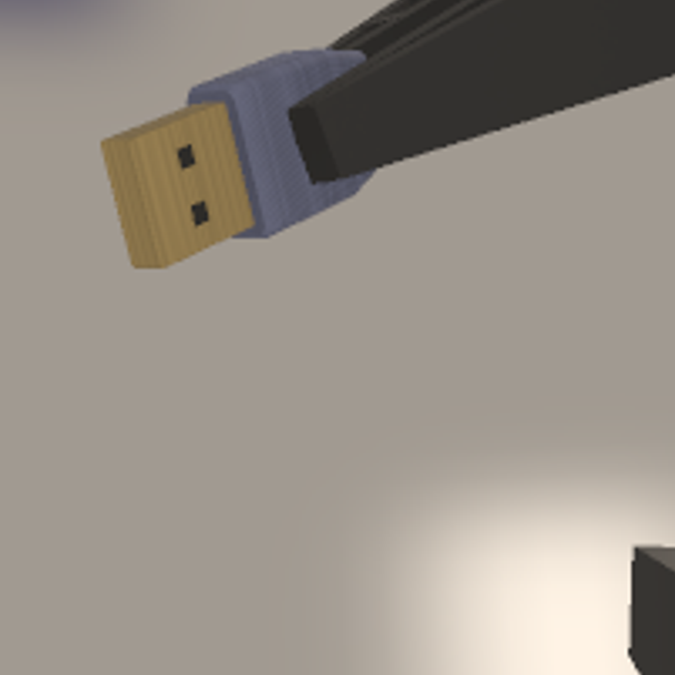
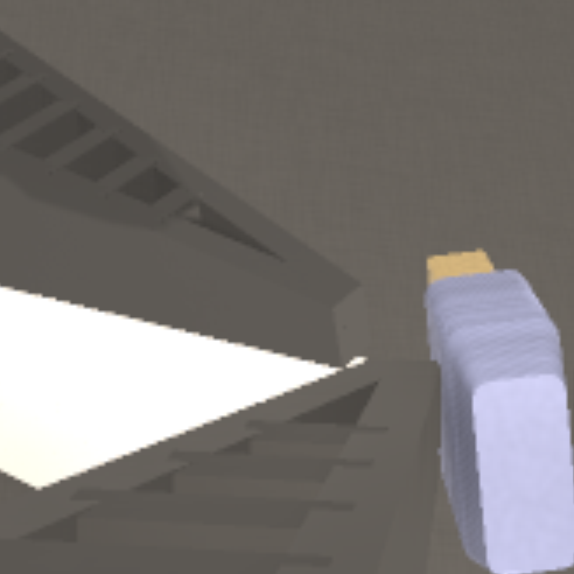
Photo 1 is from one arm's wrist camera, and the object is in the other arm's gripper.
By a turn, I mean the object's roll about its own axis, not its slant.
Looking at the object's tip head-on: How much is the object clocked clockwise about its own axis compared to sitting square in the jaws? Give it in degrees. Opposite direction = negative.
8

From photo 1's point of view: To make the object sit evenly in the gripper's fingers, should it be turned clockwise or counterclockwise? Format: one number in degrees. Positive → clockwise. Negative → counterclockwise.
-8
